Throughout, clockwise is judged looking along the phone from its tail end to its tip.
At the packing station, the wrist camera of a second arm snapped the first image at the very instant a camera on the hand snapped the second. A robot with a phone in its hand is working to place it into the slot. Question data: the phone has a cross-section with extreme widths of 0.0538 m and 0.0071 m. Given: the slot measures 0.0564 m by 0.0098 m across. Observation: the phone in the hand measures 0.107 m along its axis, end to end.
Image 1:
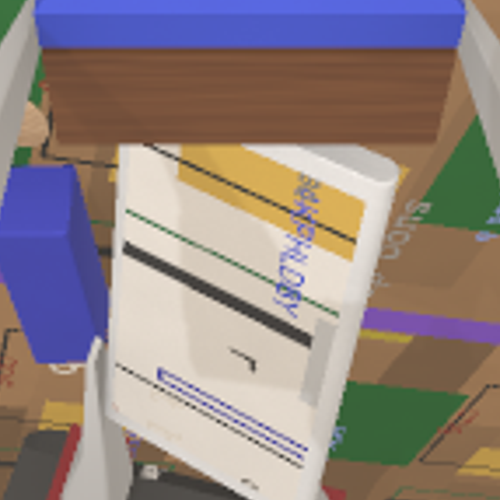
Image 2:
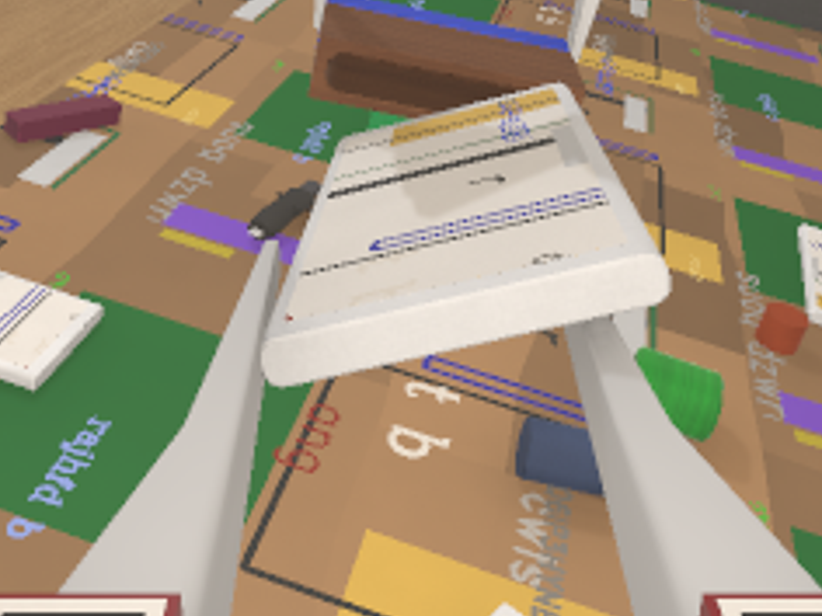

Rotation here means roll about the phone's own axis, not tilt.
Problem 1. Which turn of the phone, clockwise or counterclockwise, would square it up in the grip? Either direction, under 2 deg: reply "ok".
clockwise

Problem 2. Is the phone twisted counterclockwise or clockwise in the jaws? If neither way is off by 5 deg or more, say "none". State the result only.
counterclockwise

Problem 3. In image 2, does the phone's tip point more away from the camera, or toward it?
away
